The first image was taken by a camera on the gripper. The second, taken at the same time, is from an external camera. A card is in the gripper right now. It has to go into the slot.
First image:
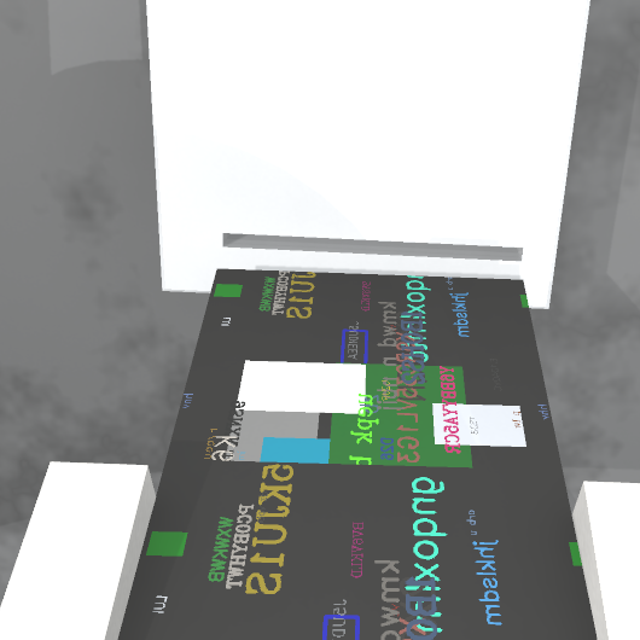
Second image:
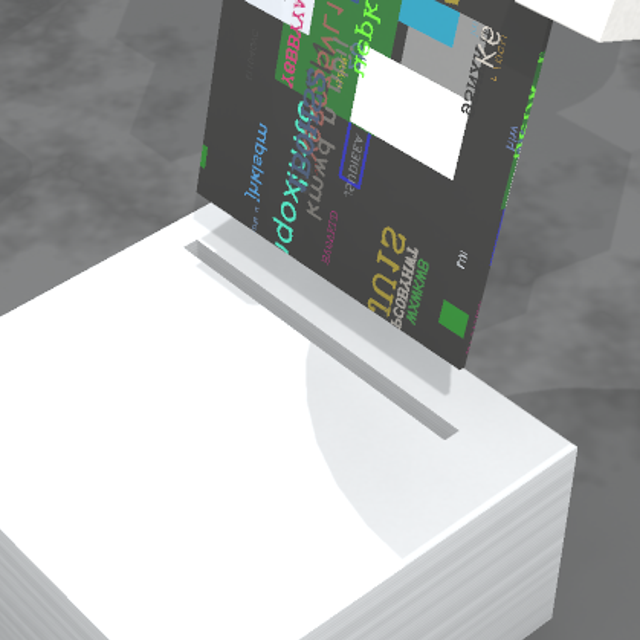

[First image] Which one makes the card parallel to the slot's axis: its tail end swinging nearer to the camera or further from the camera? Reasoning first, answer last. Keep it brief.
If it were straight, the card would be seen about 22° from end-on
It's seen about 36° from end-on
Its tail end leans 36 - 22 = 14° further from the camera, so its tip points nearer to the camera
Answer: Nearer

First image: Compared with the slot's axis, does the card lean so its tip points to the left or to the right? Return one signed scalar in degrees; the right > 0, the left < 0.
-1

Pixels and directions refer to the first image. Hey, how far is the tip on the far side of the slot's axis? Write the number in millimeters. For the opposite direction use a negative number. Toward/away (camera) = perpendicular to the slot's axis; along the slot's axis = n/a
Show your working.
The first image: tip at (371, 275), slot at (373, 247)
The second image: tip at (320, 275), slot at (311, 332)
Let g be the gap along the axis, d the offset away from the first image's camera, and s the offset to the right in the first image
s ≈ -0.2 mm
In the first image it looks 5.0 mm out along the axis: 0.35 g + 0.94 d = 5.0
In the second image it looks 8.1 mm out along the axis: 0.74 g + 0.44 d + 0.5 s = 8.1
Solving: g = 10.2 mm, d = 1.5 mm
Answer: 1.5

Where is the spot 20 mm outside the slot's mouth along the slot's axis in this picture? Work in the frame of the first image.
(371, 289)

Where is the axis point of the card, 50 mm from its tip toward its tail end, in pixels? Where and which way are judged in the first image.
(365, 496)

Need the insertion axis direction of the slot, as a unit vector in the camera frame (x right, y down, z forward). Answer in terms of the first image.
[-0.01, -0.40, 0.92]

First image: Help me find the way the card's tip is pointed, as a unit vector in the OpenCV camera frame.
[-0.01, -0.60, 0.80]

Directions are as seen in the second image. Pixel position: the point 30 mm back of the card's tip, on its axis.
(357, 79)

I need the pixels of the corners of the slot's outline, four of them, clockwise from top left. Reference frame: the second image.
(182, 247), (196, 239), (459, 430), (444, 440)

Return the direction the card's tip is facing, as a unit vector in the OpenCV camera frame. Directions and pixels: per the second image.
[-0.09, 0.82, 0.56]

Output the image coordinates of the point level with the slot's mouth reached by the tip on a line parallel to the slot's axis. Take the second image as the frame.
(320, 328)

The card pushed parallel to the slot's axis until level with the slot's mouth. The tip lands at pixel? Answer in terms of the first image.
(372, 255)

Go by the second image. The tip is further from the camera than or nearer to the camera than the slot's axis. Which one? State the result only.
Further

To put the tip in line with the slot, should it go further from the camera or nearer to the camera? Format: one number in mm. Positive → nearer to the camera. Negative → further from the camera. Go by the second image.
0.9

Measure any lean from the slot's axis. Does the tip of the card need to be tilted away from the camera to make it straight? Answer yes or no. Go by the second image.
yes

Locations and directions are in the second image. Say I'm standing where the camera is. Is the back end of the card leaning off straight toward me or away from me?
Away
